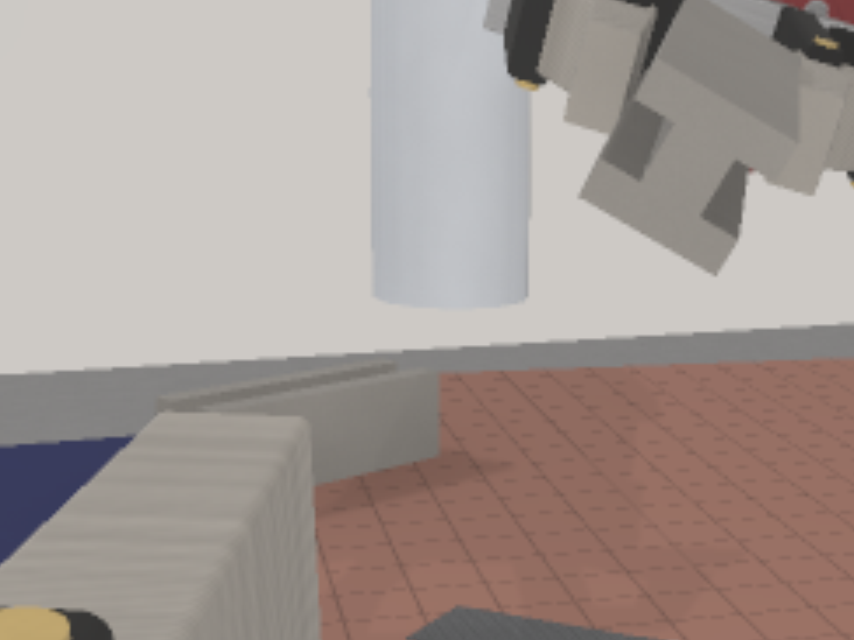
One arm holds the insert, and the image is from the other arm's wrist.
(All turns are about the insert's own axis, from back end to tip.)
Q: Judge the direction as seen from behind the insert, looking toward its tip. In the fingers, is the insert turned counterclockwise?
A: yes
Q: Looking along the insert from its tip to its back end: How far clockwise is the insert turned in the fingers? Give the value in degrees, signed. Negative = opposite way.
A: 14.3
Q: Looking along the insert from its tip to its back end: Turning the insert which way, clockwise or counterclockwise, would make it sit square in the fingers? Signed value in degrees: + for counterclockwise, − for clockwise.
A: 14.3
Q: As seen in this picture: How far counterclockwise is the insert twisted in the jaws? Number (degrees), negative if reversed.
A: -14.3
